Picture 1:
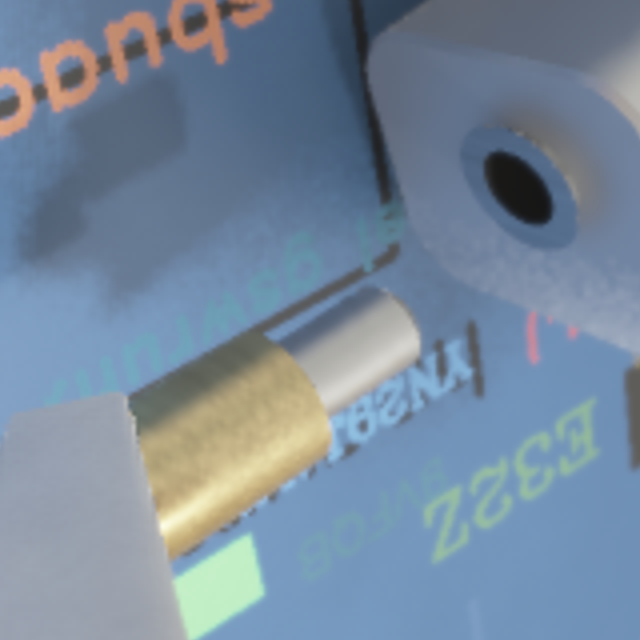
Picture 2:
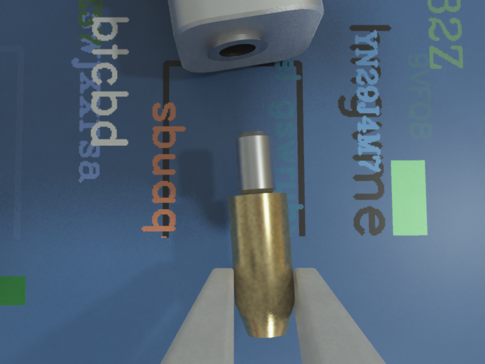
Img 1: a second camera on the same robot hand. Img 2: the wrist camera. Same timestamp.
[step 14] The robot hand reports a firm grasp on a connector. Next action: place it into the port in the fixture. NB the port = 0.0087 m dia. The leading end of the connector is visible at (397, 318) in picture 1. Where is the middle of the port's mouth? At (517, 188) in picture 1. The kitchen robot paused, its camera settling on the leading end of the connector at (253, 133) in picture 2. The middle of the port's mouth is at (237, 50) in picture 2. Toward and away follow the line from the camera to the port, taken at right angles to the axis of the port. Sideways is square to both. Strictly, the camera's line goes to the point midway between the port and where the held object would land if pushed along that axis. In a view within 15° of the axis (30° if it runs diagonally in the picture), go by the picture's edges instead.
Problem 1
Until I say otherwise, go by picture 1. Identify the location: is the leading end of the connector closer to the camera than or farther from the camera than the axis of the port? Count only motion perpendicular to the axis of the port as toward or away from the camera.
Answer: Closer

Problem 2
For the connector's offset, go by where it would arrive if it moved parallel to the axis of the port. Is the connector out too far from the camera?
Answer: No

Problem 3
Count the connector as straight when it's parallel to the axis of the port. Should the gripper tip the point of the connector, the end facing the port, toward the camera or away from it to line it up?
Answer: Toward the camera

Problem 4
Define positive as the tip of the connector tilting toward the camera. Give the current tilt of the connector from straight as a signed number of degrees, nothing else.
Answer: -3.8

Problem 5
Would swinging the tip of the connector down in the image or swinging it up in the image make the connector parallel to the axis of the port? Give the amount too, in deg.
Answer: Up, 4.3 deg
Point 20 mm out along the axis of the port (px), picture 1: (370, 302)
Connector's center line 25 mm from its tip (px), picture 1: (182, 459)
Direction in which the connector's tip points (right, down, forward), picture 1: [0.82, -0.46, 0.34]
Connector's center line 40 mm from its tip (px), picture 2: (265, 314)
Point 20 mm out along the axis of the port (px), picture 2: (251, 134)
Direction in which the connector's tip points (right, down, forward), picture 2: [-0.07, -0.99, 0.08]
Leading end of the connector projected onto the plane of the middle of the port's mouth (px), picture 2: (237, 44)
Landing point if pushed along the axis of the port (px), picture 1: (550, 198)
